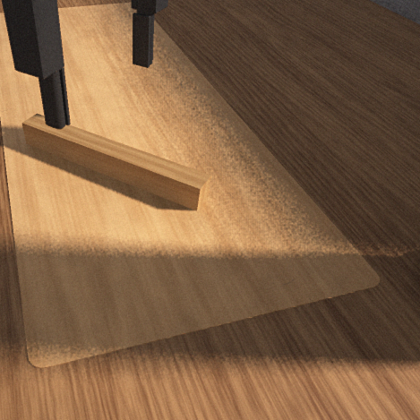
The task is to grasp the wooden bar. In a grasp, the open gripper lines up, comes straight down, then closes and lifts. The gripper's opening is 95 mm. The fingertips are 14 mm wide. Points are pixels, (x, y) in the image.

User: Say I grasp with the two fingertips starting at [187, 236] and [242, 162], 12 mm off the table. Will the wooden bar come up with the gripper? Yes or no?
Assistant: No
